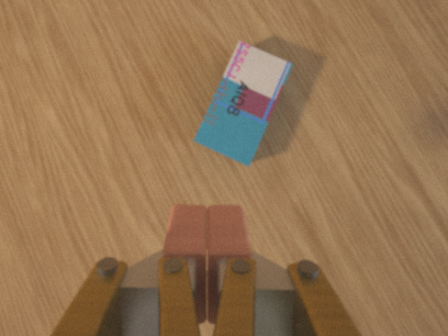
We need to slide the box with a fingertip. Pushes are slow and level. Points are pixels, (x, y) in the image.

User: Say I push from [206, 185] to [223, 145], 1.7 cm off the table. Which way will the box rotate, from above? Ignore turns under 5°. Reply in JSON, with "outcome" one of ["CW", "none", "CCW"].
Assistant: {"outcome": "none"}
